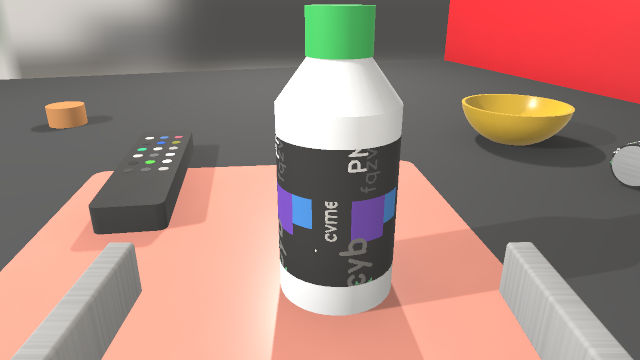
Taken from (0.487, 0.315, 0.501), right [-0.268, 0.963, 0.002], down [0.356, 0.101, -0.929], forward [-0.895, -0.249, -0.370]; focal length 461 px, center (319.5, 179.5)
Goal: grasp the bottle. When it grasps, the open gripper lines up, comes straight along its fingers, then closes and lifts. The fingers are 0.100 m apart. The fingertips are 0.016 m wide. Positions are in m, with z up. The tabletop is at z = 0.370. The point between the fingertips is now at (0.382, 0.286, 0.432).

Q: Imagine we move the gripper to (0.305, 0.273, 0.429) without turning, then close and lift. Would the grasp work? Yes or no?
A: Yes

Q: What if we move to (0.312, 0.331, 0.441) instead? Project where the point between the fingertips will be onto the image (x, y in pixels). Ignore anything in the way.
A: (484, 167)

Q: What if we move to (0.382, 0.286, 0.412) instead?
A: (320, 324)
